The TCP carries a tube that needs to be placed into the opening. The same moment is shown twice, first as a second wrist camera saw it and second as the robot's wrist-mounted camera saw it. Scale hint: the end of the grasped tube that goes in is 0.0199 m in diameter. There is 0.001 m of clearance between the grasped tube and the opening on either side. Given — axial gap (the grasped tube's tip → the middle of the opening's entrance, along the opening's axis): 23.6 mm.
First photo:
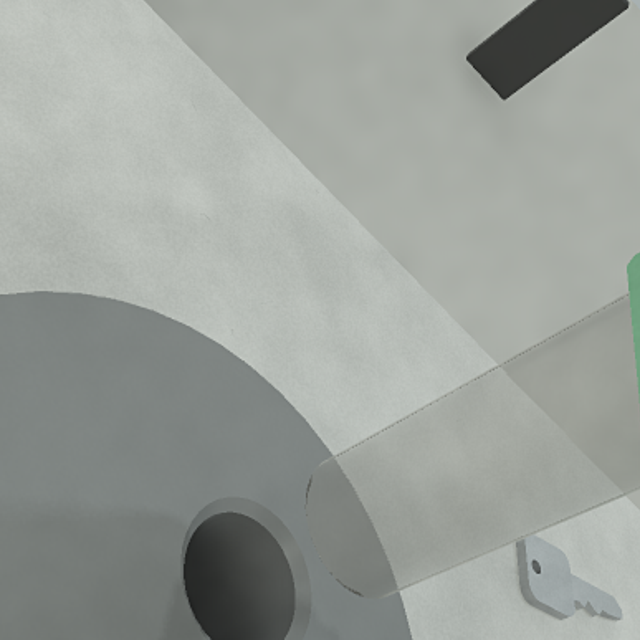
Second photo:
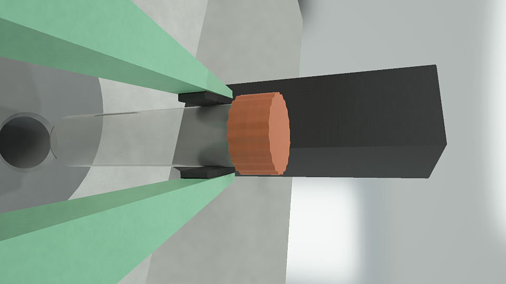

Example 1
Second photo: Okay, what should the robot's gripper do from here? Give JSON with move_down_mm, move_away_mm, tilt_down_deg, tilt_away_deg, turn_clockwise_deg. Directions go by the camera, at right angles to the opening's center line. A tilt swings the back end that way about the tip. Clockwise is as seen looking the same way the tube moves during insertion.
{"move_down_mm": -0.2, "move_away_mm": -0.1, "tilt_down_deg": 0, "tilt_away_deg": 0, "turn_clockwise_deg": 0}
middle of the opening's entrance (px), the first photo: (248, 578)
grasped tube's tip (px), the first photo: (354, 527)
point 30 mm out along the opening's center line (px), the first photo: (385, 512)
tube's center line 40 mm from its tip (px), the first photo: (584, 415)
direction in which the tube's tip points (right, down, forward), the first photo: [-0.66, 0.52, 0.55]
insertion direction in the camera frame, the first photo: [-0.66, 0.52, 0.55]
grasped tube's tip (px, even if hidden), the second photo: (71, 141)
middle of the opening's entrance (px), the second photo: (29, 142)
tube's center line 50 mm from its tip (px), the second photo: (182, 137)
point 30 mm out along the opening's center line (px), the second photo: (83, 140)
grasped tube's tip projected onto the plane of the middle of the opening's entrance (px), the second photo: (29, 142)
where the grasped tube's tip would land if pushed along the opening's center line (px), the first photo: (249, 578)

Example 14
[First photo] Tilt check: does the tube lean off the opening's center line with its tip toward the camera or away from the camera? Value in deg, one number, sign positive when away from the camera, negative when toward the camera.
0
